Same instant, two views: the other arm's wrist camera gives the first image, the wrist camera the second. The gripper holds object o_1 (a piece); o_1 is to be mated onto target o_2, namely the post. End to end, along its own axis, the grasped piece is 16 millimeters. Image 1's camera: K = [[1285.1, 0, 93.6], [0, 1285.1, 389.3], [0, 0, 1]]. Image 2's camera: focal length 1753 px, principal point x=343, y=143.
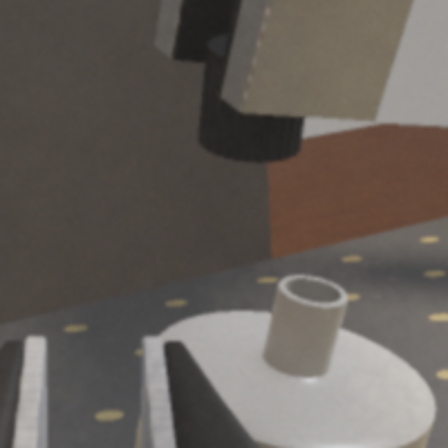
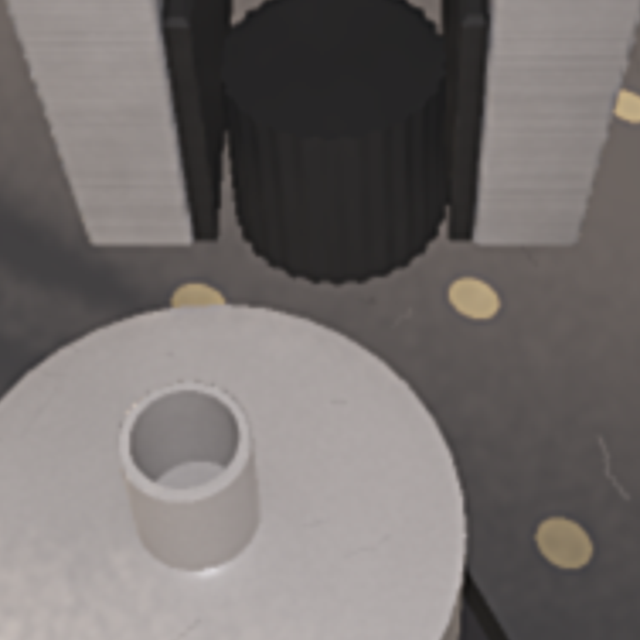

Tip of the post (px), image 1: x=313, y=290
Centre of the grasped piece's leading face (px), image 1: x=249, y=143
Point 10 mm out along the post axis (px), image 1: x=326, y=235
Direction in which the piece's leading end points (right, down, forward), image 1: [-0.05, 0.85, 0.53]
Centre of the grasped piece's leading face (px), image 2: x=340, y=203
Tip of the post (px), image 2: x=184, y=438
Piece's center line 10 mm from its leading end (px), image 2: x=335, y=115
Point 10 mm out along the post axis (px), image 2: x=172, y=378
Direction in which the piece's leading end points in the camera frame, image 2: [0.04, 0.70, 0.72]
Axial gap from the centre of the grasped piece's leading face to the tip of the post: 21 mm
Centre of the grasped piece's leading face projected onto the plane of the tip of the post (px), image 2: x=346, y=340
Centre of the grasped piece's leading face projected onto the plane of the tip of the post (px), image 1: x=226, y=256
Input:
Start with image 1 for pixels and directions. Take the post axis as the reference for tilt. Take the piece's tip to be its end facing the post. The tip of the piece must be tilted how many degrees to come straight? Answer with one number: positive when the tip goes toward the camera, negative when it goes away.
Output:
+4°
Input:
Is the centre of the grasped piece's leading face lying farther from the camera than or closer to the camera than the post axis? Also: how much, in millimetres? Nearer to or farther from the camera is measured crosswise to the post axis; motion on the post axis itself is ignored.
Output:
7 mm farther
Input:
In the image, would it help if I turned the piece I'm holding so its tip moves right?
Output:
No
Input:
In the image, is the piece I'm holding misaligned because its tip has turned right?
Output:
Yes
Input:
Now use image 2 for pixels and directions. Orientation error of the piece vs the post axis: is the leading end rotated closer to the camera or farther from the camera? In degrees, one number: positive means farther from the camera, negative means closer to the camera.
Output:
-6
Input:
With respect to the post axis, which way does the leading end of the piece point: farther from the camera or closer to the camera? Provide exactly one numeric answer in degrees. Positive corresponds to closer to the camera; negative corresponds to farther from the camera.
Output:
6
